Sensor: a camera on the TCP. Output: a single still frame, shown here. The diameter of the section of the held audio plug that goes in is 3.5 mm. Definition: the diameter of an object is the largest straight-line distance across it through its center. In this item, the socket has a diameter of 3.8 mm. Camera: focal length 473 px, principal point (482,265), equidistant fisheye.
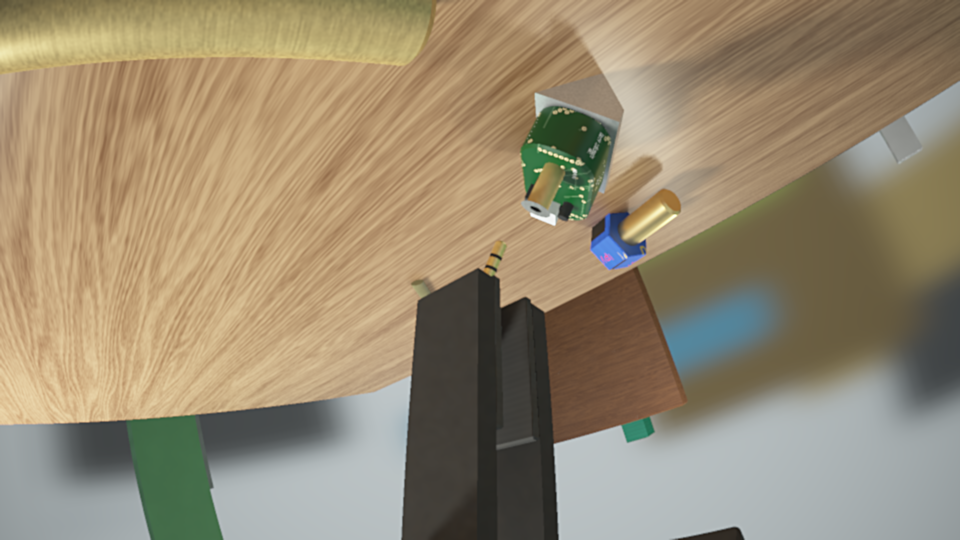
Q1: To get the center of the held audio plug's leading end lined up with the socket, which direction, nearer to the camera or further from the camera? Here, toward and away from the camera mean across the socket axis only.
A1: Further

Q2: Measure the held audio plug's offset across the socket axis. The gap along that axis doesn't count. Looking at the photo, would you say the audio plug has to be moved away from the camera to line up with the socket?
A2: Yes

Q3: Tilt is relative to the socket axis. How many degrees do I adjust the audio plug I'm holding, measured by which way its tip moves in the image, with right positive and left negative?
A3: 3°

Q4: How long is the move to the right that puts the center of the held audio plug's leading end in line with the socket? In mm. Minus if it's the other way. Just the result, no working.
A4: 4.5
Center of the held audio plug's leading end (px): (502,242)
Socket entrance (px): (535,209)
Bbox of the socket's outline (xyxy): [530, 205, 541, 212]
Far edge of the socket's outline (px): (534,211)
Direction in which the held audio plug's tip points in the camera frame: [0.39, -0.89, 0.24]
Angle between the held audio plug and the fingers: 31°
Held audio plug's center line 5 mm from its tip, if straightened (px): (494,258)
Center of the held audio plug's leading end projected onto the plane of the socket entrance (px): (526,193)
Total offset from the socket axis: 9.7 mm
